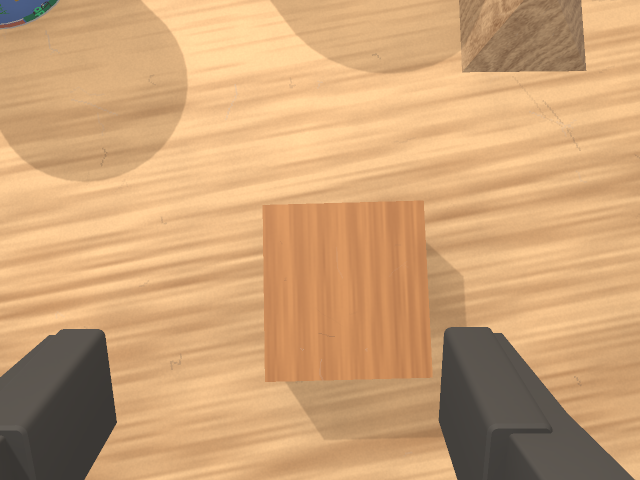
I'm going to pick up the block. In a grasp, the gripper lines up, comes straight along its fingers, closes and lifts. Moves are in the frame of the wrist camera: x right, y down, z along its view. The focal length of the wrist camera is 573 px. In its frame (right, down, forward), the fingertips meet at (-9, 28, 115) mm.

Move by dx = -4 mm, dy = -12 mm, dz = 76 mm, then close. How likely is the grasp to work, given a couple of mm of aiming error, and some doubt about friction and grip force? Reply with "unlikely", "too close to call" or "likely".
unlikely

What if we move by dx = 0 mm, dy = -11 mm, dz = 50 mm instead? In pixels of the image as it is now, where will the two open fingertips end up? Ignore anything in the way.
(174, 298) and (404, 297)

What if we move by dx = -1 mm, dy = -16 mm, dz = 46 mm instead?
(166, 283) and (401, 281)

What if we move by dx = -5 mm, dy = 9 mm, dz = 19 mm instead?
(121, 397) and (403, 396)

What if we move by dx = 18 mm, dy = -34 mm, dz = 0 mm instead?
(199, 209) and (528, 206)
